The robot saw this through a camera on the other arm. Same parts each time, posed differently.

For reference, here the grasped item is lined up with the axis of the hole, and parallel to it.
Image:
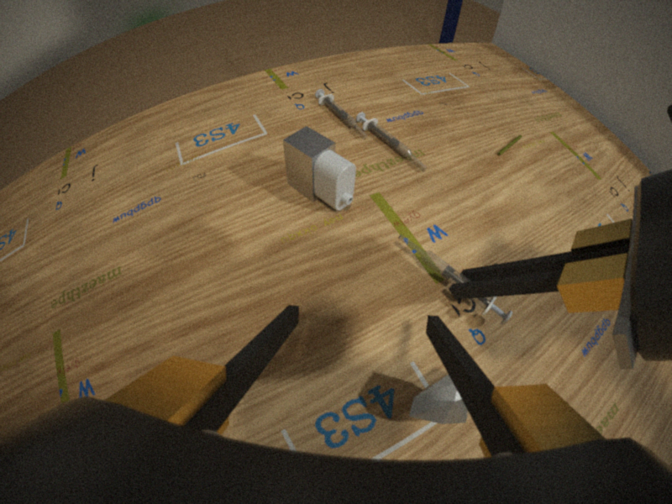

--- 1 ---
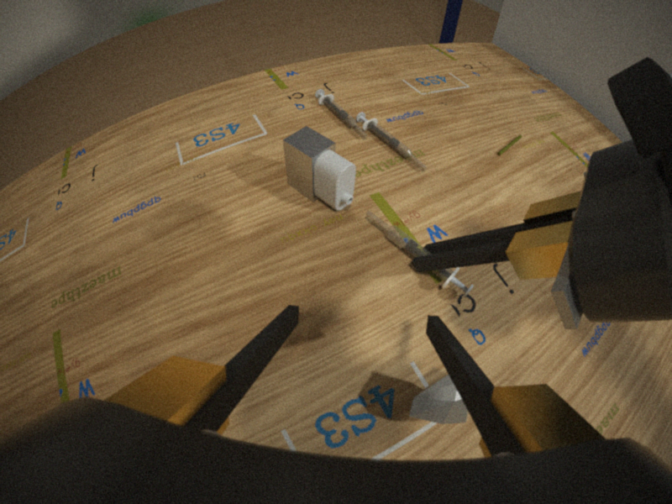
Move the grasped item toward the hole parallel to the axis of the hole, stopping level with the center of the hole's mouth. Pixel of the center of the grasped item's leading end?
(353, 202)

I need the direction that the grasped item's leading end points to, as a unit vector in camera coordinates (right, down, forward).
[-0.71, -0.61, 0.36]

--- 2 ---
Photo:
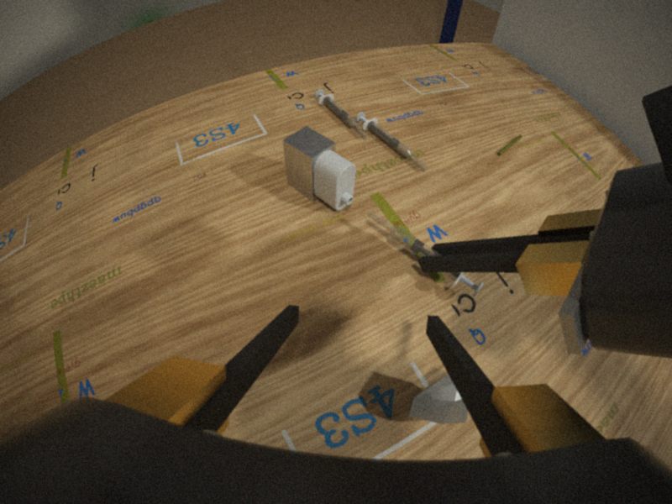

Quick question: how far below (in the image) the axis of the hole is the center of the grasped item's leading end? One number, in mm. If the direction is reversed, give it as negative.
-0.4

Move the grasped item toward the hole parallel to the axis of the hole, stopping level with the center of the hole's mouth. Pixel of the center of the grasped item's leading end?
(349, 200)

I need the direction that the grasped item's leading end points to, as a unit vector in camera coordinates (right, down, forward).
[-0.76, -0.56, 0.33]

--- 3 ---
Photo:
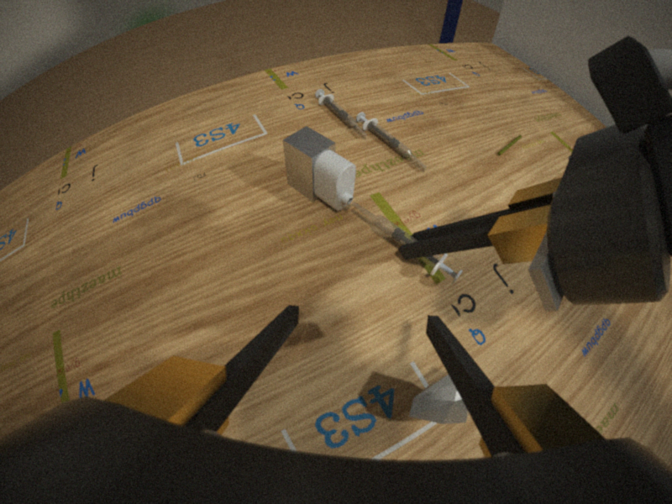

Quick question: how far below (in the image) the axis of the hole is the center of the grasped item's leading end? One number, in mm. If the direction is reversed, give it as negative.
0.4

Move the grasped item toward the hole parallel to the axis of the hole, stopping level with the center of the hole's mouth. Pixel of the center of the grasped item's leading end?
(351, 202)

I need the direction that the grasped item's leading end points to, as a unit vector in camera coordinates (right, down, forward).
[-0.74, -0.57, 0.35]

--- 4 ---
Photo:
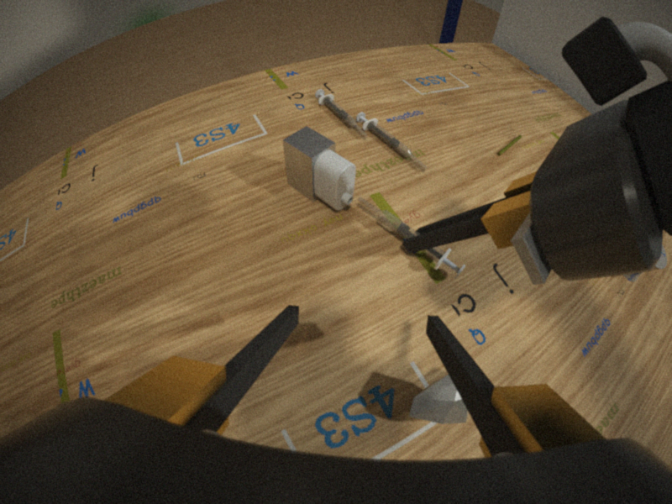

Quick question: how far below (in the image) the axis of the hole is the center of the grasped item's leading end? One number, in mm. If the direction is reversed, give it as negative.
-5.3

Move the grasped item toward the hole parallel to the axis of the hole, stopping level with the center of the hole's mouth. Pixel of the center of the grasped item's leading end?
(357, 197)

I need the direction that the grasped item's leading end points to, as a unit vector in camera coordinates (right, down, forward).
[-0.74, -0.59, 0.34]

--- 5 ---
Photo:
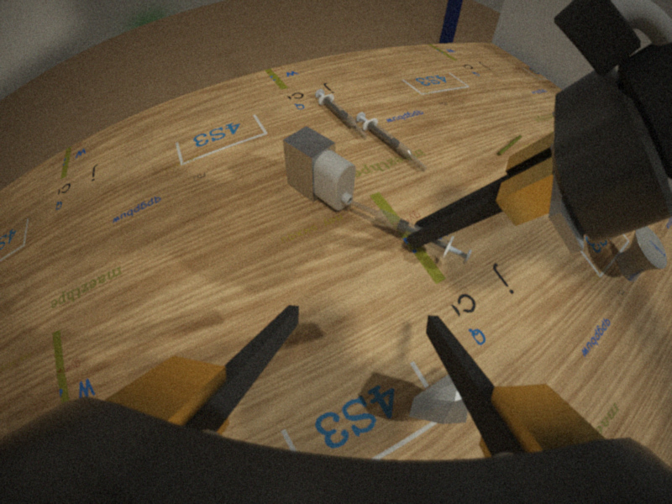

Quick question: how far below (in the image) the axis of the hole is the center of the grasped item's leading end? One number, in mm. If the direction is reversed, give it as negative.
0.3

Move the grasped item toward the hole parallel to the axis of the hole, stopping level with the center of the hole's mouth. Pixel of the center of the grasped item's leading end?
(350, 201)

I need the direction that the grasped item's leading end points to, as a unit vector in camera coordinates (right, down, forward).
[-0.85, -0.44, 0.29]

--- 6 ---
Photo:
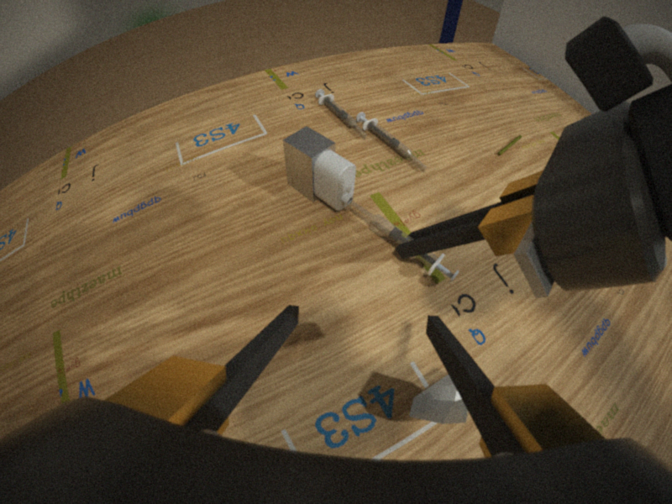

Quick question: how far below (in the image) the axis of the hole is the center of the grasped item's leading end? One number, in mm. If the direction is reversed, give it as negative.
0.5

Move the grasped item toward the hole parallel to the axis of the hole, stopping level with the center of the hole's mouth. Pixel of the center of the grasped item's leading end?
(350, 202)

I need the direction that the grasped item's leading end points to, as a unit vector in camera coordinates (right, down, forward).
[-0.74, -0.59, 0.34]

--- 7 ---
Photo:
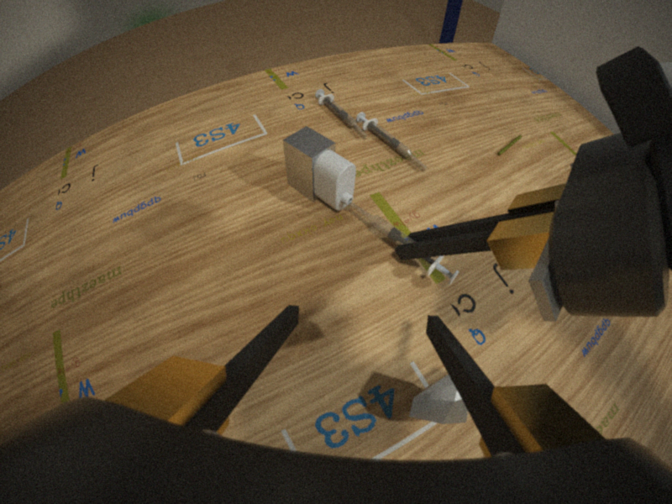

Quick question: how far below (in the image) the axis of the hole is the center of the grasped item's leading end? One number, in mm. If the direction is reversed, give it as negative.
1.6

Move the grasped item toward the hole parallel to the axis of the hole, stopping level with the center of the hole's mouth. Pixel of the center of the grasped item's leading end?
(350, 203)

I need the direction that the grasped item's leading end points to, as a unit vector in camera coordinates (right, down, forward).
[-0.72, -0.57, 0.38]
